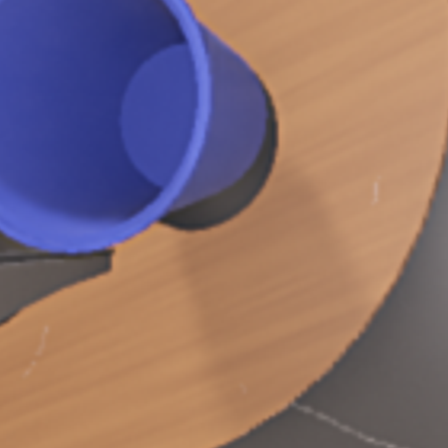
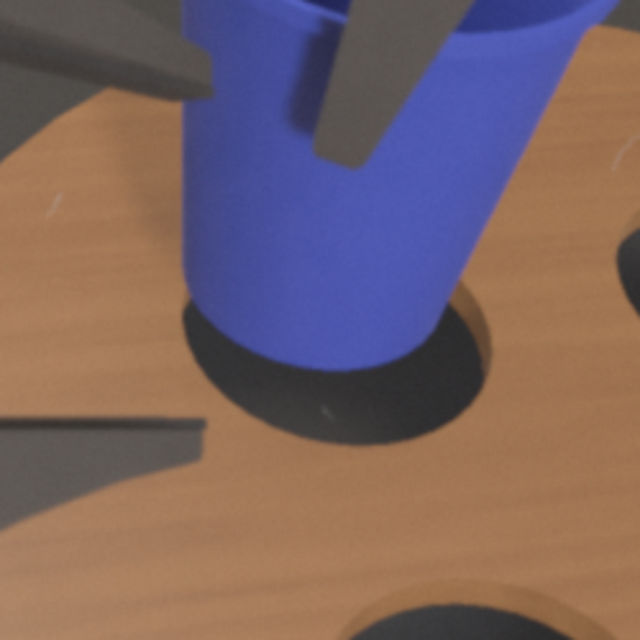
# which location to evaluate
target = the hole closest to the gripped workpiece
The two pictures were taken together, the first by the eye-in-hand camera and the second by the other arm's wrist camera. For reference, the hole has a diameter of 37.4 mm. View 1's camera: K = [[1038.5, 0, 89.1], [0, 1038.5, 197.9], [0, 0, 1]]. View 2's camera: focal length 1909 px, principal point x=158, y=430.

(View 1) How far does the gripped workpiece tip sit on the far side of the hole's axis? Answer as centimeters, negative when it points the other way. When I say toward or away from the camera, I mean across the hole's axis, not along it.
-0.34

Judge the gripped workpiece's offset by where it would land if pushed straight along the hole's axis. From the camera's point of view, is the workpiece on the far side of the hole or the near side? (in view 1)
The near side

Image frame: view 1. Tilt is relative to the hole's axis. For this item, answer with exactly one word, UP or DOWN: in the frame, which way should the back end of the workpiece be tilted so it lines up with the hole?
UP

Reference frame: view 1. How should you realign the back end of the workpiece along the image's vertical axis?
Tilt it up

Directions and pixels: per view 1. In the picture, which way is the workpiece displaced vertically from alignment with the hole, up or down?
Up
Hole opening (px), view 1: x=187, y=138
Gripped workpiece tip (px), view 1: x=189, y=118
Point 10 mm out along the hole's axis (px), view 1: x=168, y=133
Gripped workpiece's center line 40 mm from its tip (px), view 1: x=92, y=103
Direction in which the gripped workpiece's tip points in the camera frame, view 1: [0.46, -0.01, 0.89]
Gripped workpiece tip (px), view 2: x=313, y=276
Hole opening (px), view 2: x=337, y=326
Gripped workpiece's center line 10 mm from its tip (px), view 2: x=329, y=209
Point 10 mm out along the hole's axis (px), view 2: x=352, y=266
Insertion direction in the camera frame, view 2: [-0.10, 0.65, 0.75]
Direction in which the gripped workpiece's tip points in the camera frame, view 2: [-0.12, 0.68, 0.72]
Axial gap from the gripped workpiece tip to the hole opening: 0.98 cm
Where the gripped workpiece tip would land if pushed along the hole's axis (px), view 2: x=299, y=335
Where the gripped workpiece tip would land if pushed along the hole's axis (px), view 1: x=208, y=123
